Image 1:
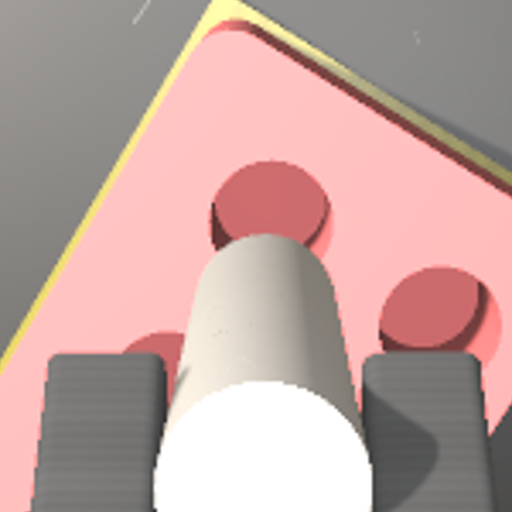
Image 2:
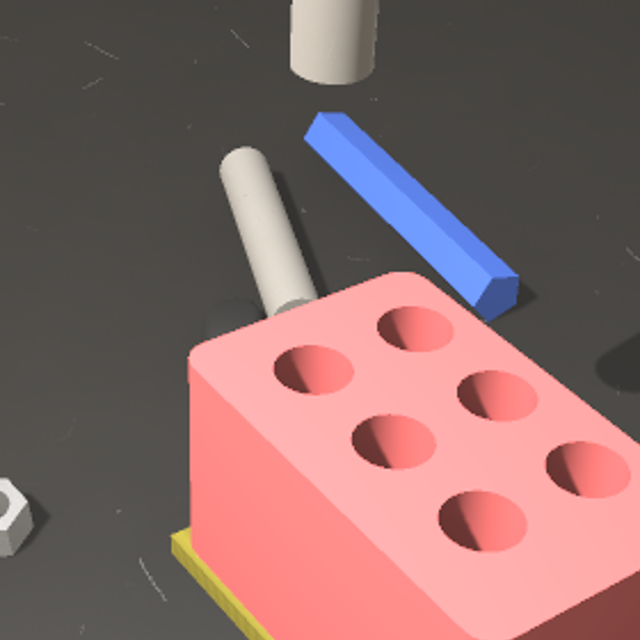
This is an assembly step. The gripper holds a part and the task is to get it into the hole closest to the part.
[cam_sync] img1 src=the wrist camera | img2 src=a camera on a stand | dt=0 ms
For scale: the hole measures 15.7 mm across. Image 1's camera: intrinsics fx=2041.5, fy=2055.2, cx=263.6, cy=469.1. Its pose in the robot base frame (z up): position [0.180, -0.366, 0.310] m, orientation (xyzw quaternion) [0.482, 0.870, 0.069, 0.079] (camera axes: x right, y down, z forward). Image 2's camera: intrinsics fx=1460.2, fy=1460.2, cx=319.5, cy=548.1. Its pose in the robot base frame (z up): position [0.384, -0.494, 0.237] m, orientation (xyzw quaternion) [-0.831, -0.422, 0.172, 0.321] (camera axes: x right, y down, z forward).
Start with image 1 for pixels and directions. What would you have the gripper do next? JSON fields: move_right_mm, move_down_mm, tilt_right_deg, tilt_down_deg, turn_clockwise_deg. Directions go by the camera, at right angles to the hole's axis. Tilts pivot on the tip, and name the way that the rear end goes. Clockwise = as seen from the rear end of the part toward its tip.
{"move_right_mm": 0.8, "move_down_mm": 0.0, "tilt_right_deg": 0, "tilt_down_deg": 0, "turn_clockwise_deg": 0}
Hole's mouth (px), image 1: [271, 223]
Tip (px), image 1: [265, 305]
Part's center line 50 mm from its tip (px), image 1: [264, 419]
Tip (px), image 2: [331, 64]
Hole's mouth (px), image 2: [313, 369]
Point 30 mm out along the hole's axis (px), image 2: [322, 235]
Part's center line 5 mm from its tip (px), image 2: [333, 35]
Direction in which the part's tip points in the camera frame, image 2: [-0.05, 0.71, 0.70]
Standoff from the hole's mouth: 62.8 mm
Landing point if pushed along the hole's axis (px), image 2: [312, 371]
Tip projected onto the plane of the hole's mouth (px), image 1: [265, 223]
